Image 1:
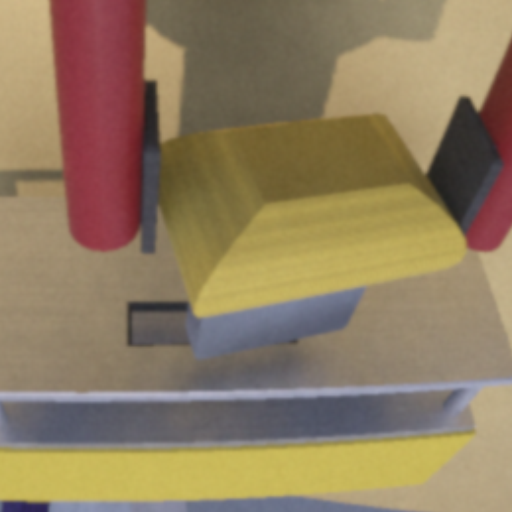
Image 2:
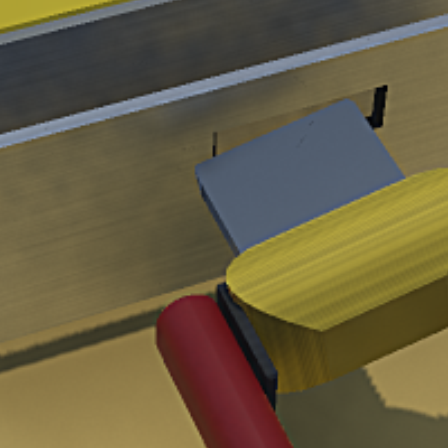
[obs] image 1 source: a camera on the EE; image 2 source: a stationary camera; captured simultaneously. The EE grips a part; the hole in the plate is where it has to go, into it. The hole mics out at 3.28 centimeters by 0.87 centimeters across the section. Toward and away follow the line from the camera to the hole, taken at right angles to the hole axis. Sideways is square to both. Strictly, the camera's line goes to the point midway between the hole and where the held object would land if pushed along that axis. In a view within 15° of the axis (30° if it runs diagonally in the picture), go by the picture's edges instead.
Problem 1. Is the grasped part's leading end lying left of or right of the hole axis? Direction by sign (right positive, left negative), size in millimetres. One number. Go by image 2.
-5.3
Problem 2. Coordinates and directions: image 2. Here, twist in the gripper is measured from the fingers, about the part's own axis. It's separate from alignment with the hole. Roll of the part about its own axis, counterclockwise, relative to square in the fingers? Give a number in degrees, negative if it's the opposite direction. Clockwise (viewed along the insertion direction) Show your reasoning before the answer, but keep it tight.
Across its leading end, its midline runs from (198, 176) to (348, 110)
Square in the fingers, that would run from (197, 165) to (348, 122)
So it's rolled about 12° counterclockwise
So: 12
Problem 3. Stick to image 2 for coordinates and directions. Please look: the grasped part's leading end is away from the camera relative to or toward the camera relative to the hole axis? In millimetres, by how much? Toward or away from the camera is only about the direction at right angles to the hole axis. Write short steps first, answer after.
Image 2: leading end at (273, 143), hole at (300, 129)
Image 1: leading end at (267, 330), hole at (212, 322)
Let g be the gap along the axis, d the offset away from image 2's camera, and s the offset to the right in image 2
s ≈ -5.3 mm
In image 2 it looks -0.5 mm out along the axis: 0.76 g + 0.64 d + 0.01 s = -0.5
In image 1 it looks 10.6 mm across the axis (right is positive): -0.63 d - 0.78 s = 10.6
Solving: g = 8.1 mm, d = -10.3 mm
So: Toward, 10.3 mm
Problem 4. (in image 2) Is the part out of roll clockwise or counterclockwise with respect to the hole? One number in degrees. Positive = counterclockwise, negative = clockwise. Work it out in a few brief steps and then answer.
Across its leading end, its midline runs from (198, 176) to (348, 110)
Matched to the hole, that would run from (197, 165) to (348, 122)
So it's rolled about 12° counterclockwise
So: 12
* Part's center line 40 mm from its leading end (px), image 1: (312, 184)
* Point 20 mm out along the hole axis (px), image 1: (223, 263)
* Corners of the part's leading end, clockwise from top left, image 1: (189, 331), (329, 303), (341, 329), (198, 359)
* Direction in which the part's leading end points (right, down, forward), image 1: [-0.04, 0.59, 0.81]
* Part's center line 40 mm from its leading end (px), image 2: (372, 303)
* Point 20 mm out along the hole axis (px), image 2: (346, 202)
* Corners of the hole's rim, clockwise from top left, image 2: (218, 135), (382, 89), (377, 124), (217, 169)
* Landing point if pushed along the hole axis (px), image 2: (255, 114)
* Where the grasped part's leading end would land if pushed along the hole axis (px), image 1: (260, 351)
